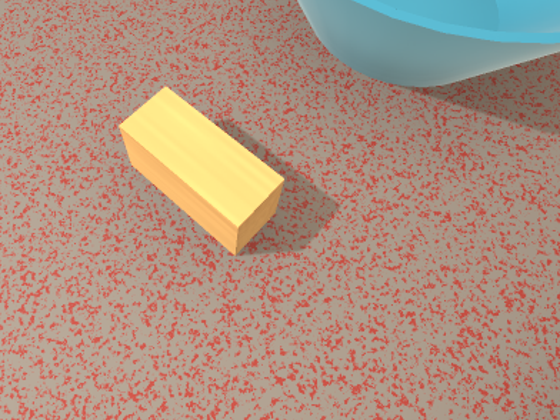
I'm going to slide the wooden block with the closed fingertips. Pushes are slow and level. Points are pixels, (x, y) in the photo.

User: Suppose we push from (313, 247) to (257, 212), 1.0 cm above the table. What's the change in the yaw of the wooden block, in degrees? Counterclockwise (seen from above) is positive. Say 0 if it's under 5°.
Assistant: 0
